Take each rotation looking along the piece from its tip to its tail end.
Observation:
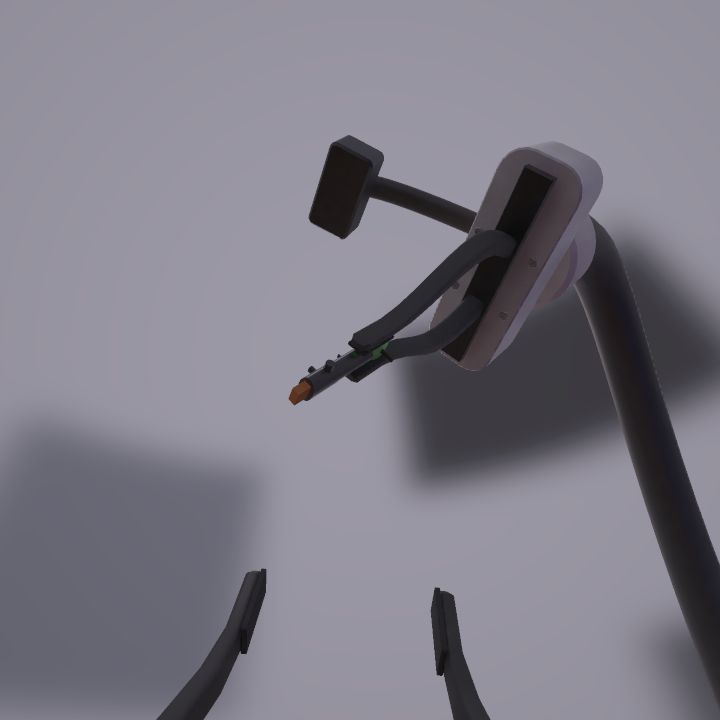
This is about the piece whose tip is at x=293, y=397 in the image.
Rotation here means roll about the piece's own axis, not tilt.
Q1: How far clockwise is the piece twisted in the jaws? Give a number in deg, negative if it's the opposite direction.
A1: 8
